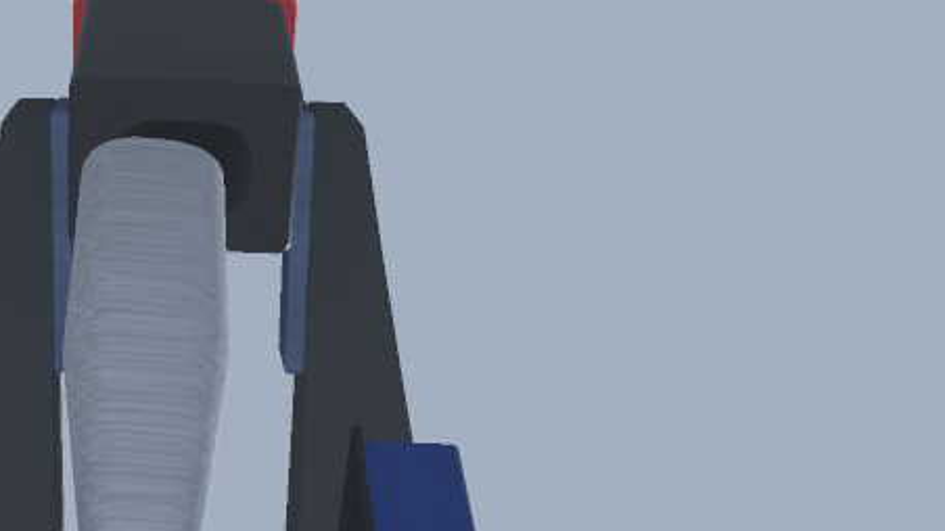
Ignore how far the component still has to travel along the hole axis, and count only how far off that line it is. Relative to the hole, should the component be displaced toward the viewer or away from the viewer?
Away from the viewer
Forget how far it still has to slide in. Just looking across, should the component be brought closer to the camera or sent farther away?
farther away
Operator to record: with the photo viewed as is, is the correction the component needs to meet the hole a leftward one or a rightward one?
Rightward
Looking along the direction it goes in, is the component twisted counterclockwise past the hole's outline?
No.
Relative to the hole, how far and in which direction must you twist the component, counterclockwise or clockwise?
Twist it 3° counterclockwise.
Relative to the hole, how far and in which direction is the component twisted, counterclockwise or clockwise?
It's twisted 3° clockwise.
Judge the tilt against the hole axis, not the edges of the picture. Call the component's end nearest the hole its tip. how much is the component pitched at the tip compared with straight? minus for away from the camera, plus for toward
+9°
